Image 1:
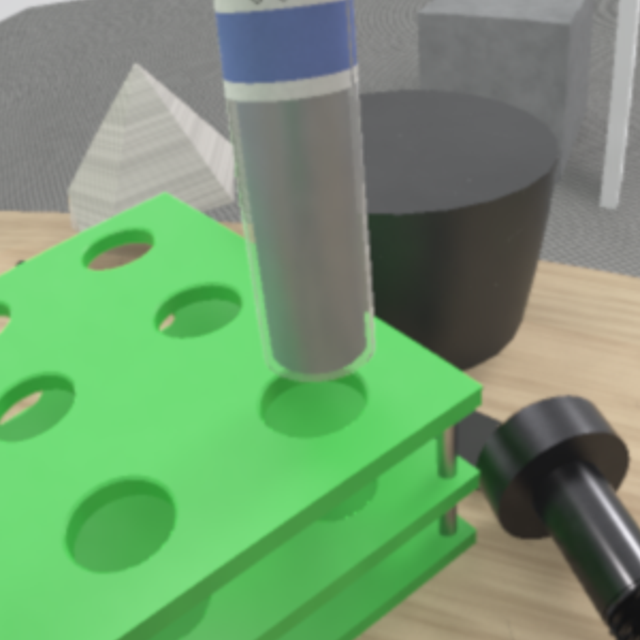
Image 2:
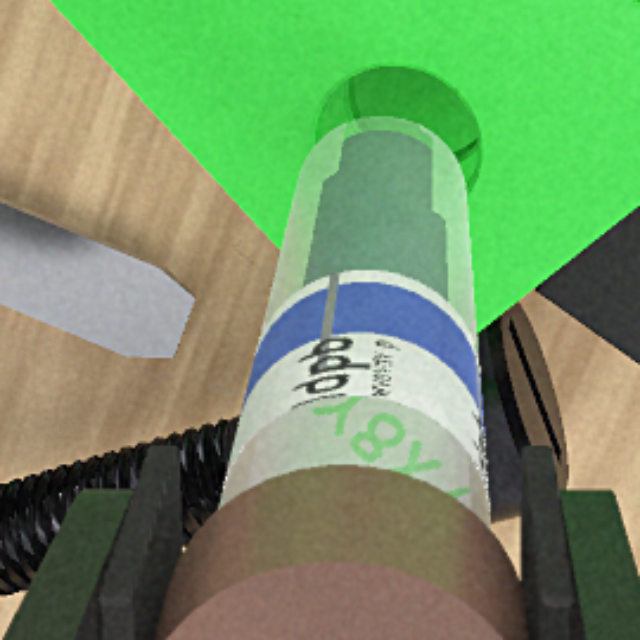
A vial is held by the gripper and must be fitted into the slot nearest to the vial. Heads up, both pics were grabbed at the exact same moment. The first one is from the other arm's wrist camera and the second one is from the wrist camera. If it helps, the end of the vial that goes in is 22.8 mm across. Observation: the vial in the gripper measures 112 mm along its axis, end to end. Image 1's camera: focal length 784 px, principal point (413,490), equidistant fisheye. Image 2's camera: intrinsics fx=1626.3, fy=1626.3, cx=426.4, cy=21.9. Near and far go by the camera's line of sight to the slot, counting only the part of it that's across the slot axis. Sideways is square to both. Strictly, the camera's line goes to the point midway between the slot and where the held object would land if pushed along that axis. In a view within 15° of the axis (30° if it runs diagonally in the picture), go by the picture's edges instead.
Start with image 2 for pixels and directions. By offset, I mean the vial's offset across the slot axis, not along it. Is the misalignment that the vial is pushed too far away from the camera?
Yes

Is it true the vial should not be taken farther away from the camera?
Yes

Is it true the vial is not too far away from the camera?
No

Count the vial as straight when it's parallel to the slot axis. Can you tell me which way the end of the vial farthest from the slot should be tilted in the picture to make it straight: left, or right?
Left

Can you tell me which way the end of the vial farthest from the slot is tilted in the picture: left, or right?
Right

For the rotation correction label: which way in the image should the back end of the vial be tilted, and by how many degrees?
Left, 7°
